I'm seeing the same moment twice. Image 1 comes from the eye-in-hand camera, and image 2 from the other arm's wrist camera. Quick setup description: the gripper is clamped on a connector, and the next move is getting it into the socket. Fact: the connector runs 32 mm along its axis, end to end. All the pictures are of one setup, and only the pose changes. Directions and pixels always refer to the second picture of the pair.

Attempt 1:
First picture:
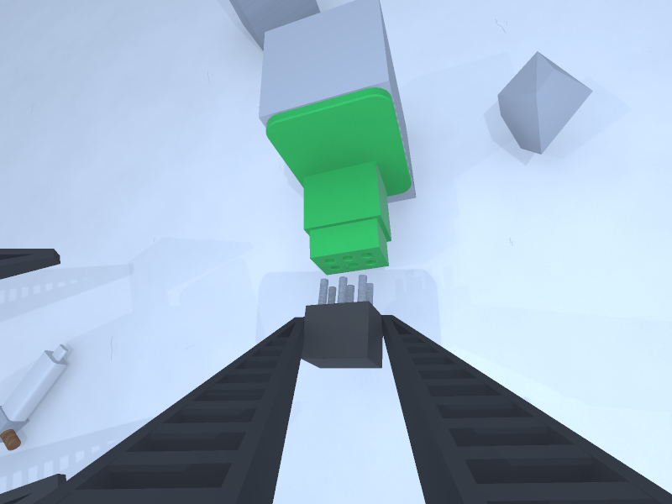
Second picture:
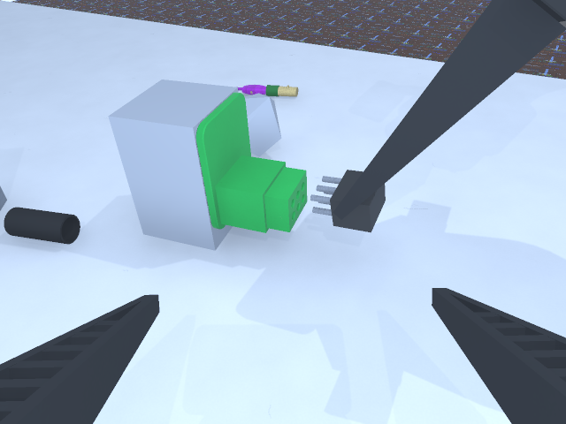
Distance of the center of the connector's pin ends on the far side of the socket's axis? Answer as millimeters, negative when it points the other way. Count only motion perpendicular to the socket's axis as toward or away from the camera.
-4.1
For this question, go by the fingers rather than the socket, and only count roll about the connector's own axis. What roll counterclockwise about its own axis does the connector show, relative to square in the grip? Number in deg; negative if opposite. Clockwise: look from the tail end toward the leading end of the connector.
21
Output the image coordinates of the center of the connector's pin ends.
[318, 194]

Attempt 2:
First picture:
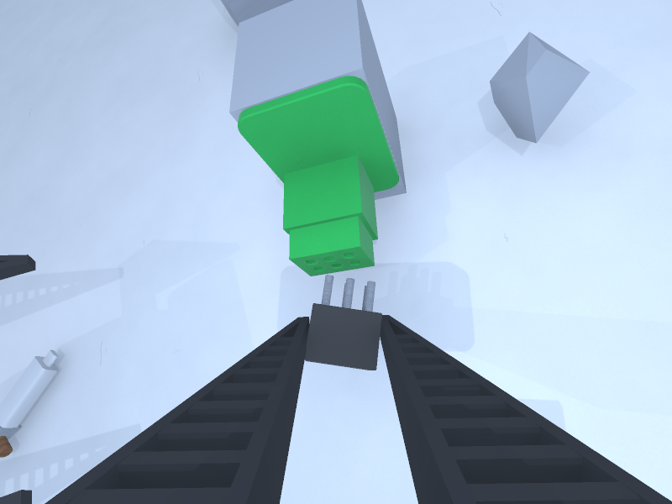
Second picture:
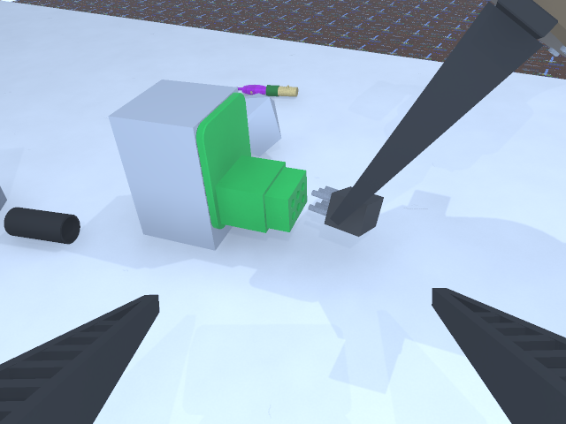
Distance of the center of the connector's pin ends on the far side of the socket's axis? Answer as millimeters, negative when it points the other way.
5.3
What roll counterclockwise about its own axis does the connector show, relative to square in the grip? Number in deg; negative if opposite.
-4
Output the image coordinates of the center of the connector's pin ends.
[317, 197]

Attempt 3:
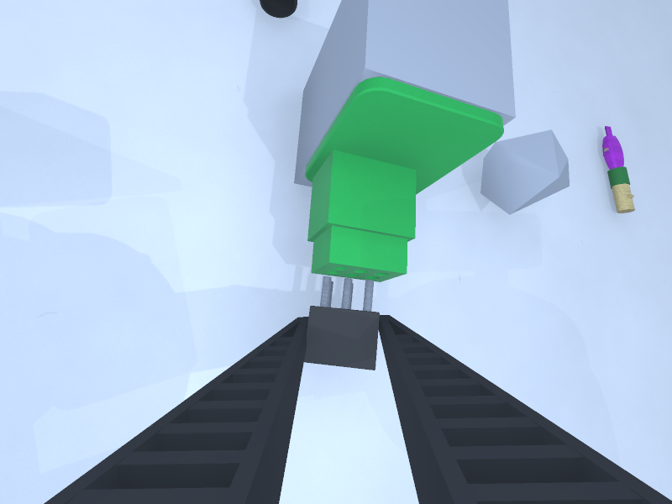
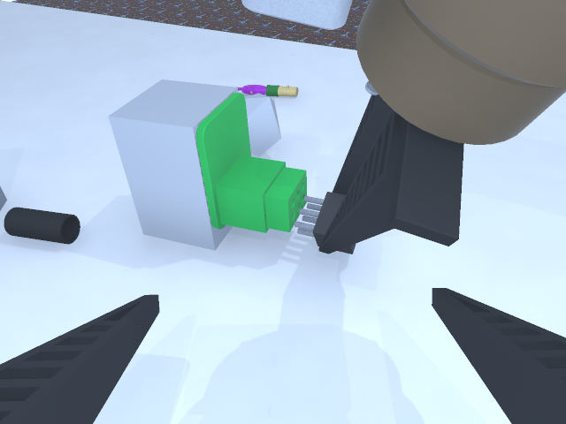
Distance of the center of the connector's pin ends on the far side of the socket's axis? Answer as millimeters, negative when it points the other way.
6.2
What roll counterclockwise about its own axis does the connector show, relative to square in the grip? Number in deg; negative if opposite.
4
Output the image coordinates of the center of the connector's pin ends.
[301, 214]

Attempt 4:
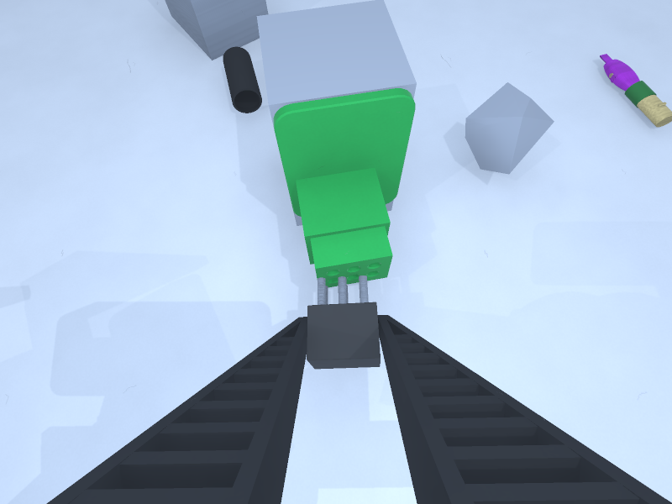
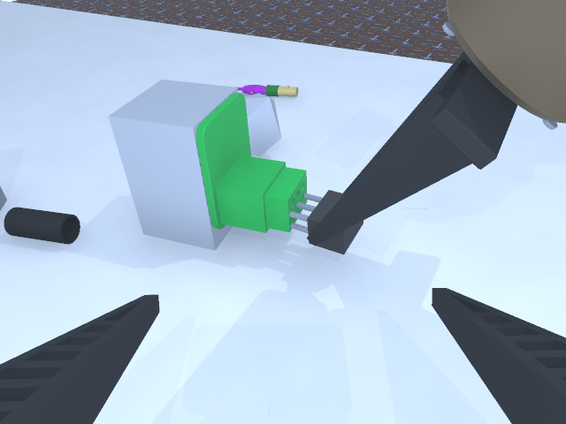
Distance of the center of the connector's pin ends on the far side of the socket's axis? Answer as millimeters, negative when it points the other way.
-2.0
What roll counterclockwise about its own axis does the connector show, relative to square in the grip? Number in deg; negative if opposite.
4
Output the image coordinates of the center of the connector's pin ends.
[298, 210]

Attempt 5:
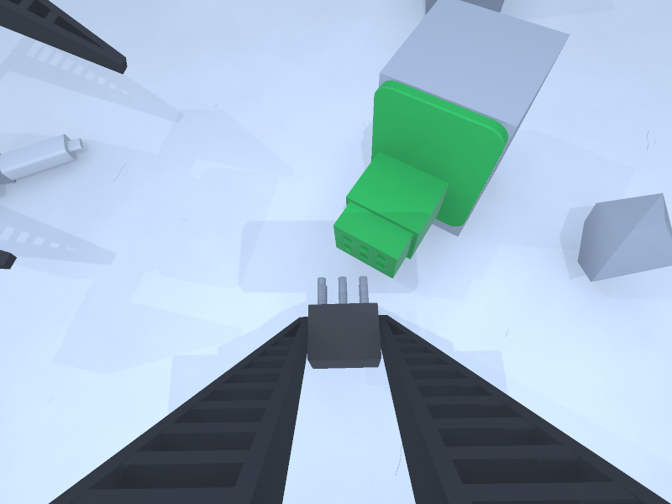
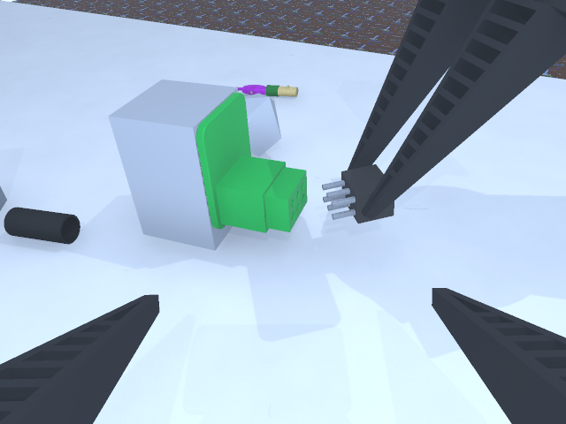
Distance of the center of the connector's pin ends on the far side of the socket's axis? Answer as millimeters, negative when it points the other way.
-1.8
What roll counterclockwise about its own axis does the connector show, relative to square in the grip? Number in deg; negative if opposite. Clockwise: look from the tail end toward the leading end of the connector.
1
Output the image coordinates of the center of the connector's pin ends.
[327, 201]
